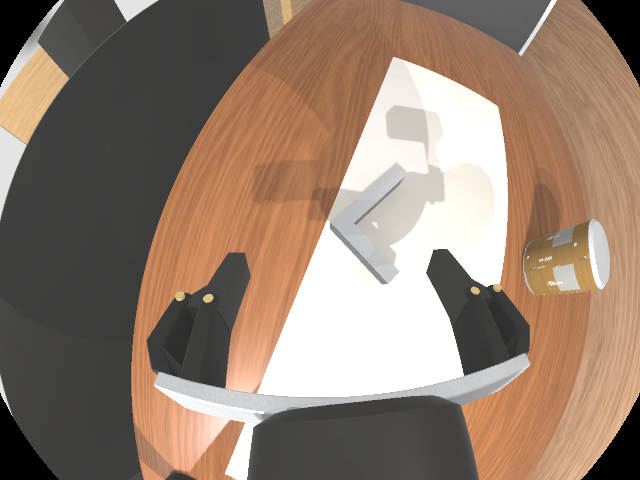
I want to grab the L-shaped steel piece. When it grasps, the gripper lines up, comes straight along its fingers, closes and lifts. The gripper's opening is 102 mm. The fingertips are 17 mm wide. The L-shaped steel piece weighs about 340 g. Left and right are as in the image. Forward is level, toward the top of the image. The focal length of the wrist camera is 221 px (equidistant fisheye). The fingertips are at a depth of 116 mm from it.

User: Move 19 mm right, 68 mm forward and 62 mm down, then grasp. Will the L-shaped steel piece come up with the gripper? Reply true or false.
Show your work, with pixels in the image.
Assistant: Open fingertips: (298, 195) and (409, 196)
Their height above the table: 22 mm
Way in: clear.
The fingers overlap it by 6 mm from their tips.
They meet a corner or a slope.
That's too steep for friction to hold.
Answer: false
